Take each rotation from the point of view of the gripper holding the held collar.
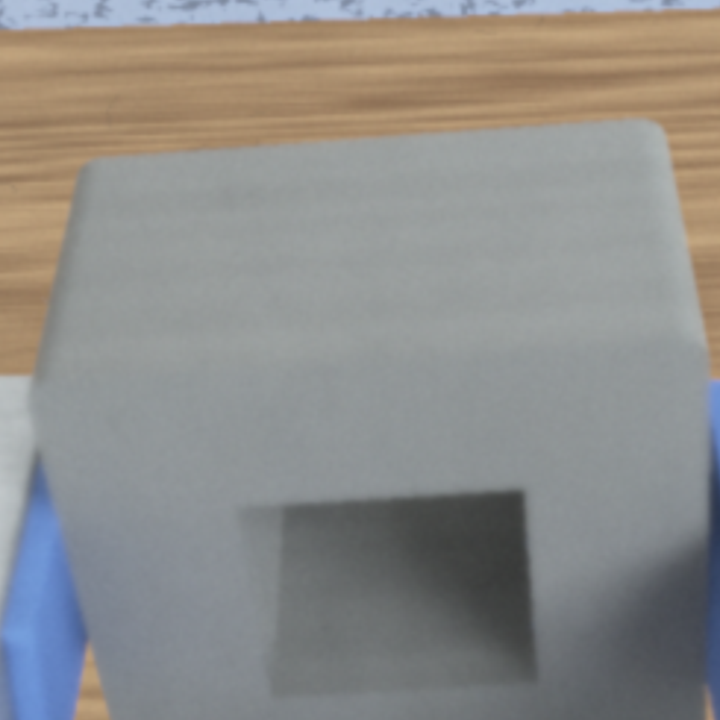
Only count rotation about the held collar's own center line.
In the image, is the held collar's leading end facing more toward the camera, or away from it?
Away
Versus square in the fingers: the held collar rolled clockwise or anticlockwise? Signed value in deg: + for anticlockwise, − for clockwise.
5
